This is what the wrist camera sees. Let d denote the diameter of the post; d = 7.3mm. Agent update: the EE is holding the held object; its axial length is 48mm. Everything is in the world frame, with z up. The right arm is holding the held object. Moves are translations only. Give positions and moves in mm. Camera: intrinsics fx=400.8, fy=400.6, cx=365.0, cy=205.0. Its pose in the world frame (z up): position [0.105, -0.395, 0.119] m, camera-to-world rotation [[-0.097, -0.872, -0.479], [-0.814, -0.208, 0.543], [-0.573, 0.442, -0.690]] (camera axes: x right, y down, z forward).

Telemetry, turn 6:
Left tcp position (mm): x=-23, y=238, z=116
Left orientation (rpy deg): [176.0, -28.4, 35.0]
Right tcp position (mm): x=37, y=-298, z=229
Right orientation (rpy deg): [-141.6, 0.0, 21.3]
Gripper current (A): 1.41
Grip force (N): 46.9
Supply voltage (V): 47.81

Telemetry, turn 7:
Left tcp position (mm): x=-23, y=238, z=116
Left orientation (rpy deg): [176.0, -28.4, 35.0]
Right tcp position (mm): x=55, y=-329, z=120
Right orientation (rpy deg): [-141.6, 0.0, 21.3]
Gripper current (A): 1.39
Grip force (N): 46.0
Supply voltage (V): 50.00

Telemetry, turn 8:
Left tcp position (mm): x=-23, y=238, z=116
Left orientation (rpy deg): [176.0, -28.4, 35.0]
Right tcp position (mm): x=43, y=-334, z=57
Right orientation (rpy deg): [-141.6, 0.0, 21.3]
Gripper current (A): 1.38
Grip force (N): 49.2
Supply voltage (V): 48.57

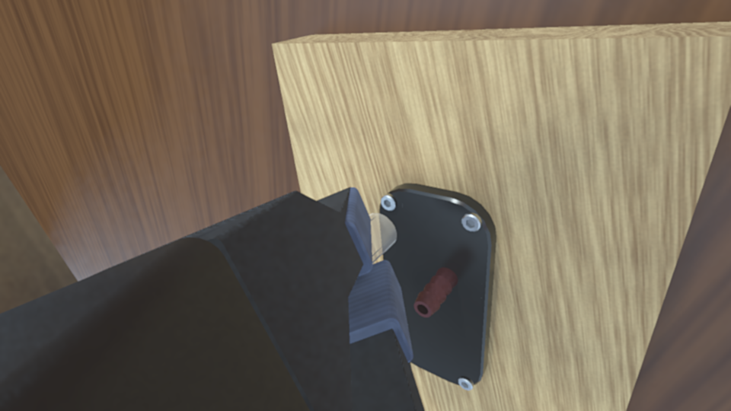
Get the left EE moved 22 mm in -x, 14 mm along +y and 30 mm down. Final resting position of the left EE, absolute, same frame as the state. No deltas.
x=-45, y=252, z=86
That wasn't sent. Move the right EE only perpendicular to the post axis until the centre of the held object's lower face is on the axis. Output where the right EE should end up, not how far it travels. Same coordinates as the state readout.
x=19, y=-346, z=57
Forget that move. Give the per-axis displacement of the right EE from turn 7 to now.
x=-12, y=-5, z=-63
